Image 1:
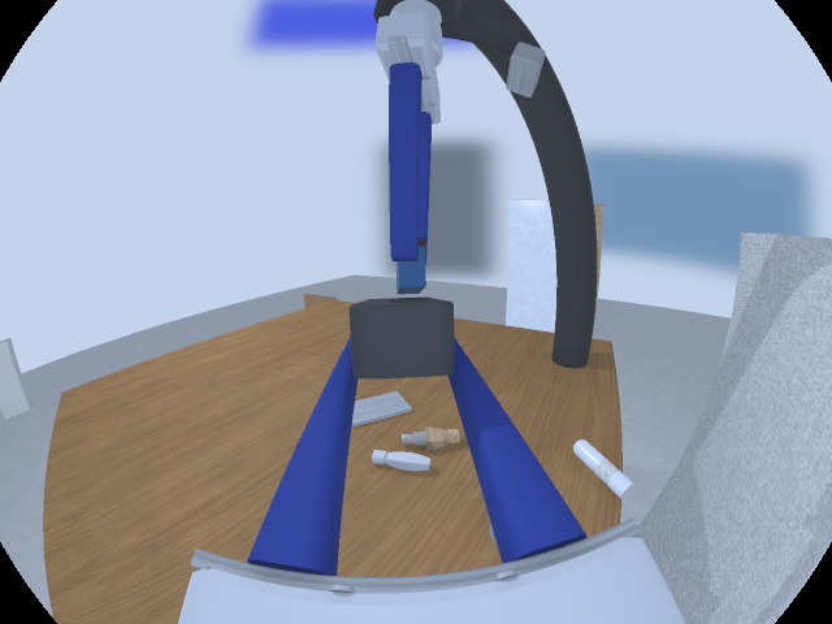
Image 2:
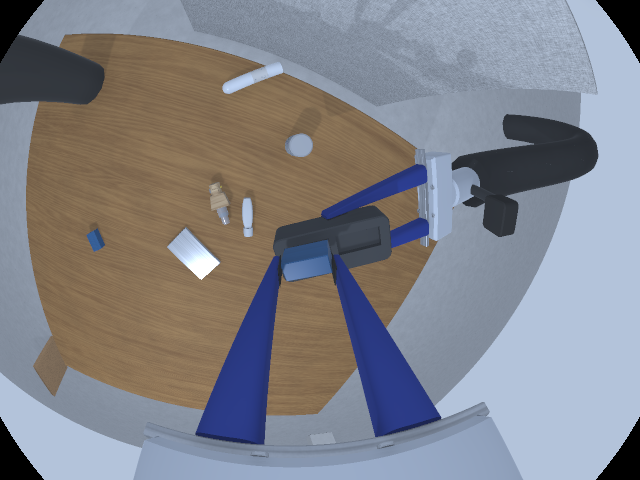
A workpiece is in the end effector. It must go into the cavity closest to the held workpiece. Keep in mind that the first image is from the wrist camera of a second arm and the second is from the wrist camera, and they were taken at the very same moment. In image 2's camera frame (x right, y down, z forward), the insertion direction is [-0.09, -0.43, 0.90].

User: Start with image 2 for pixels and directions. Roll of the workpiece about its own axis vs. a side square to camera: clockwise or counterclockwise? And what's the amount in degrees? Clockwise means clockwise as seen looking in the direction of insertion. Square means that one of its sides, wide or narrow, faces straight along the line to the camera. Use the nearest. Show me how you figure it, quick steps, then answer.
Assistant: Across its leading end, its midline runs from [288, 256] to [329, 247]
Square to the camera, that would run from [287, 249] to [329, 254]
So it's rolled about 22° counterclockwise
Answer: 22° counterclockwise
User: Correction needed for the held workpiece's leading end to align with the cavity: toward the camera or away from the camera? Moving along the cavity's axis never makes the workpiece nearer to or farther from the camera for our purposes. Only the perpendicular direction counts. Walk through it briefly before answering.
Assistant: Image 2: leading end at [308, 252], cavity at [308, 253]
Image 1: leading end at [410, 291], cavity at [405, 298]
Let g be the gap along the axis, d the offset away from image 2's camera, and s the offset to the right in image 2
s ≈ -0.1 mm
In image 2 it looks -0.7 mm out along the axis: 0.48 g + 0.88 d = -0.7
In image 1 it looks 4.5 mm out along the axis: 1.0 g - 0.03 s = 4.5
Solving: g = 4.5 mm, d = -3.2 mm
Answer: away
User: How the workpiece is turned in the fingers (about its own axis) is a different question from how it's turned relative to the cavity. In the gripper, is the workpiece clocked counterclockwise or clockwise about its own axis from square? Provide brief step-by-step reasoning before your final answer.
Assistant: Across its leading end, its midline runs from [288, 256] to [329, 247]
Square in the fingers, that would run from [287, 251] to [329, 252]
So it's rolled about 15° counterclockwise
Answer: counterclockwise
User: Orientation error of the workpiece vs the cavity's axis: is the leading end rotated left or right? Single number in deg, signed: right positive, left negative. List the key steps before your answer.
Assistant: Leading end at [308, 252]
20 mm back along its center line: [306, 266]
If it were straight, that would be at [309, 265]
The difference has a component of 3.1 px left
At about 1.4 px/mm, that's 3.1 / 1.4 = 2.2 mm
Its back end leans asin(2.2 / 20) = 6° that way, so its leading end points right
Answer: 6
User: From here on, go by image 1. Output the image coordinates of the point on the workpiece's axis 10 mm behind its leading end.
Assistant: [409, 275]
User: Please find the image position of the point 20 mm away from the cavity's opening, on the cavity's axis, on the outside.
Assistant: [404, 266]
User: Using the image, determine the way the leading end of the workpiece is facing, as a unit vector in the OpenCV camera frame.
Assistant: [0.03, 1.00, -0.04]
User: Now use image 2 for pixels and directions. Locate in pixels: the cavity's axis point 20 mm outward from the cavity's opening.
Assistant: [309, 266]
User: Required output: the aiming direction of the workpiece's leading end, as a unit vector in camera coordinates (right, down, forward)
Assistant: [0.02, -0.45, 0.89]
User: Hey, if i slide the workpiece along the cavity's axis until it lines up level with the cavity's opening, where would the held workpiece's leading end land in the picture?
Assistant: [308, 249]
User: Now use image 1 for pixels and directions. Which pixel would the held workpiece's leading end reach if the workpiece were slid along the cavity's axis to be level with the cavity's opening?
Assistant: [410, 298]
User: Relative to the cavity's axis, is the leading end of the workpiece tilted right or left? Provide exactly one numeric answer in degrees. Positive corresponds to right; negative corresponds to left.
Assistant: 0
